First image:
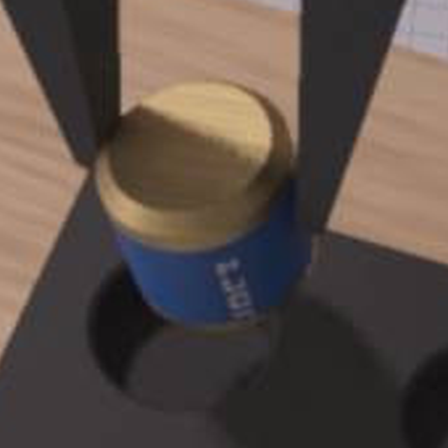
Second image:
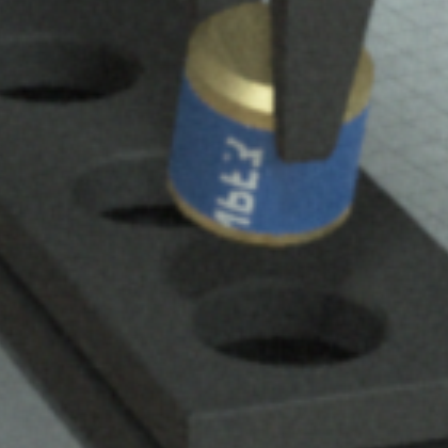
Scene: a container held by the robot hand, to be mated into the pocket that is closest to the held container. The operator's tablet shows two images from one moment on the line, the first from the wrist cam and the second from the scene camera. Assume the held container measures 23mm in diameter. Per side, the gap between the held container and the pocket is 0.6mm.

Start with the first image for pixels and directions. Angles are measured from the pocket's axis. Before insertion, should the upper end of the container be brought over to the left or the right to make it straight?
right
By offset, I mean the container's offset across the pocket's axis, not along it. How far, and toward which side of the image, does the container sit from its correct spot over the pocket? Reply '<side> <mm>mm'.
right 6mm
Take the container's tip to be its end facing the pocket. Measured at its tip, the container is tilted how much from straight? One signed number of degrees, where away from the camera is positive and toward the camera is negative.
-3°
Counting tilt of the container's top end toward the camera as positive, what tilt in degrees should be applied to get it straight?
3°
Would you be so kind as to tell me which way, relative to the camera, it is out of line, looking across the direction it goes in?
Away from the camera
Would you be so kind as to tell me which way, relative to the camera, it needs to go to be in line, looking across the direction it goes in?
Toward the camera
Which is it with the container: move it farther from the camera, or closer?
Move it closer to the camera, 1 mm.
